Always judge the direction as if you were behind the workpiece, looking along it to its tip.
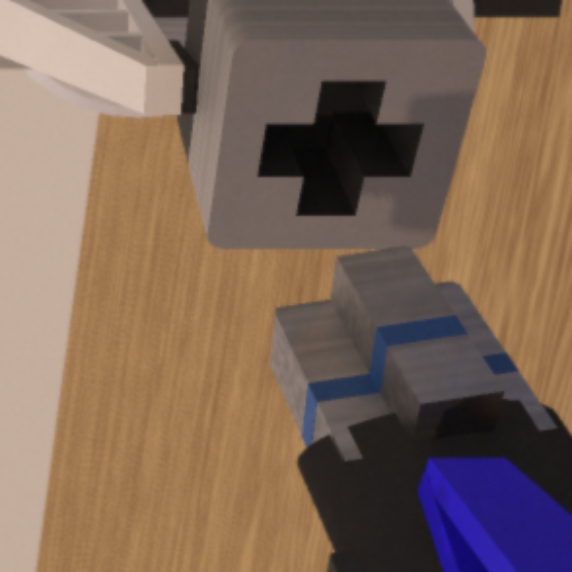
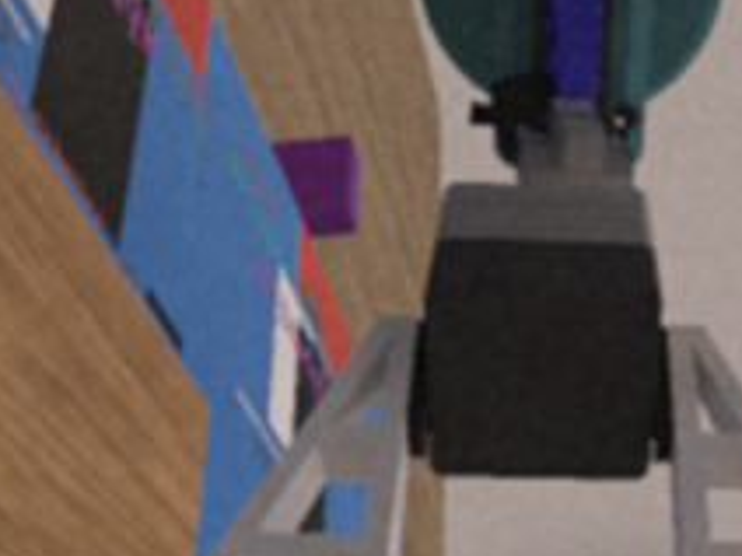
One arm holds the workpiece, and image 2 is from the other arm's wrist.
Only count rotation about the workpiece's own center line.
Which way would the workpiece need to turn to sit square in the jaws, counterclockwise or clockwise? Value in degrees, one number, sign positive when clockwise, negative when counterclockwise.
5.7
